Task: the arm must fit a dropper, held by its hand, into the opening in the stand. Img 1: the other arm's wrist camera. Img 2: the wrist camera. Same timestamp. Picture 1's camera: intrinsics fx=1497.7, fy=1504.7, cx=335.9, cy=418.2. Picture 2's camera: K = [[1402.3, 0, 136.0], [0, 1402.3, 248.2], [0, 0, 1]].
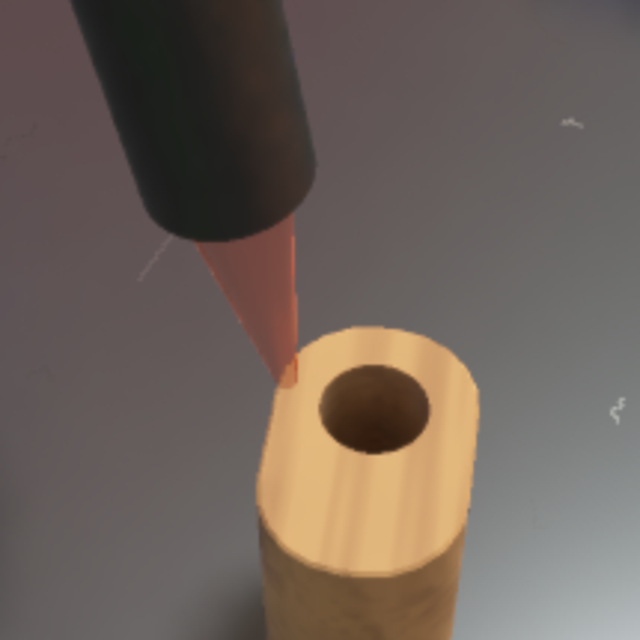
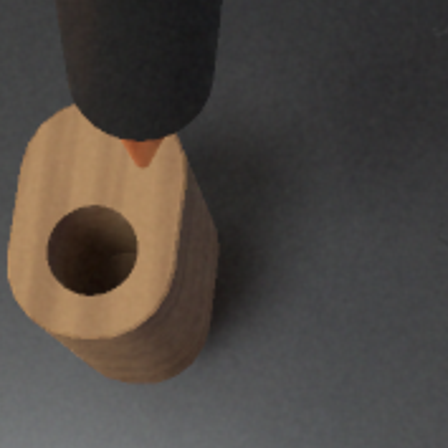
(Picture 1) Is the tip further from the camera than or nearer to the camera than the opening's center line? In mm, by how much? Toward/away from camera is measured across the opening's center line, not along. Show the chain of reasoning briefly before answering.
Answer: Picture 1: tip at [287, 380], opening at [374, 408]
Picture 2: tip at [142, 159], opening at [92, 250]
Let g be the gap along the axis, d the offset away from picture 1's camera, and s the offset to the right in picture 1
s ≈ -9.0 mm
In picture 1 it looks 2.4 mm out along the axis: 0.6 g + 0.8 d + 0.04 s = 2.4
In picture 2 it looks 4.6 mm out along the axis: 0.3 g - 0.76 d + 0.58 s = 4.6
Solving: g = 14.3 mm, d = -7.3 mm
=> nearer, 7.3 mm
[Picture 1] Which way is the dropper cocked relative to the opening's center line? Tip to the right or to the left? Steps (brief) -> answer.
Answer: Tip at [287, 380]
30 mm back along its center line: [224, 162]
If it were straight, that would be at [277, 155]
The difference has a component of 53.2 px to the left
At about 12.25 px/mm, that's 53.2 / 12.25 = 4.3 mm
Its rear end leans asin(4.3 / 30) = 8° that way, so its tip points to the right
=> right
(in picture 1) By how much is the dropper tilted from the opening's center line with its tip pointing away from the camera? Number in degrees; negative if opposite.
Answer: +1
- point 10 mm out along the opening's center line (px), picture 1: [376, 350]
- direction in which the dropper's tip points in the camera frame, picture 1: [0.14, 0.57, 0.81]
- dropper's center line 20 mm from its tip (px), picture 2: [141, 101]
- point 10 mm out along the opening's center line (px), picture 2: [77, 231]
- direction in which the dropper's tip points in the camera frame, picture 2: [0.01, 0.25, 0.97]
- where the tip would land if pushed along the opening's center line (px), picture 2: [159, 192]
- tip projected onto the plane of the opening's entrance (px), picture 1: [290, 464]
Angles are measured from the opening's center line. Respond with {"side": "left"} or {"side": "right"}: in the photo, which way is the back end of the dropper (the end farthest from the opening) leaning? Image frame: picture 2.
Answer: {"side": "right"}
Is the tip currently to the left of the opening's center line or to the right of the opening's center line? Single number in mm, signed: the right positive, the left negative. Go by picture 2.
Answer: +8.9
